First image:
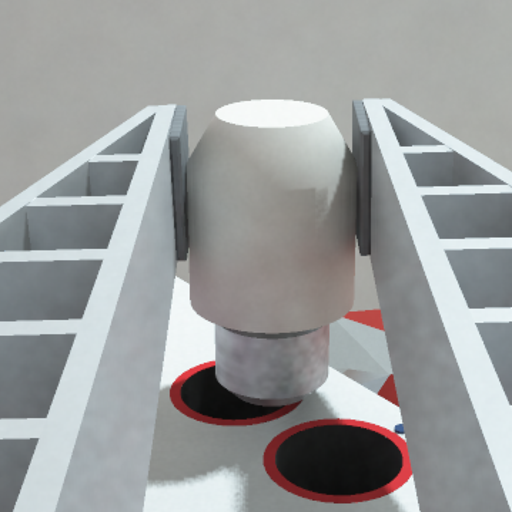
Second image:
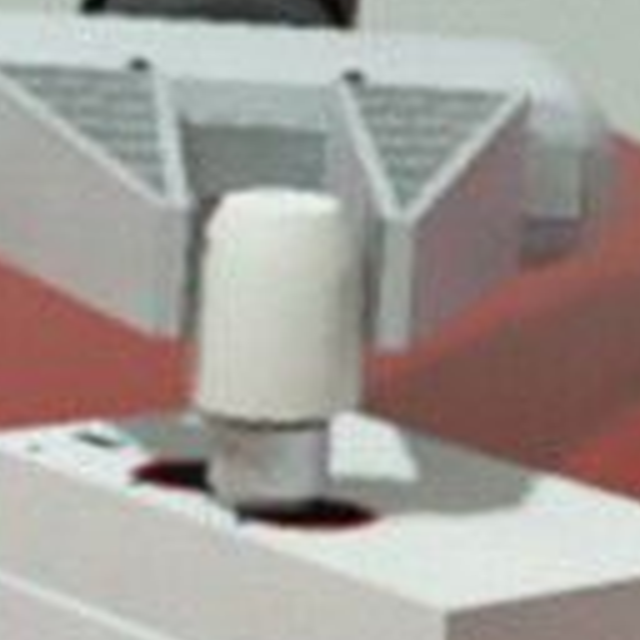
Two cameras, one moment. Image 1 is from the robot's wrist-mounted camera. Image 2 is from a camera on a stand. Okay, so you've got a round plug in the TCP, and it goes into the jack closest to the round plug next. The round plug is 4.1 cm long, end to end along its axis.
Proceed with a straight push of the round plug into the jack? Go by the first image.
No. Move the round plug 5.0 mm left and 1.7 mm farther from the camera. Then guide it straight in.
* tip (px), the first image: (272, 387)
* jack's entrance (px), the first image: (237, 390)
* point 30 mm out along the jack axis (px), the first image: (231, 198)
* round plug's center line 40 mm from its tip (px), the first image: (271, 118)
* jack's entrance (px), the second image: (306, 513)
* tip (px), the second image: (268, 499)
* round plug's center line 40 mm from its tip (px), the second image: (281, 208)
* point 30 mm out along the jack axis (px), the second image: (319, 294)
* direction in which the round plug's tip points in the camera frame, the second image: [-0.04, 0.99, 0.15]
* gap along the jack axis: 1.3 mm
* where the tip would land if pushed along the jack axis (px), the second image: (267, 509)
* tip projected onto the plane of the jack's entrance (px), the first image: (272, 395)
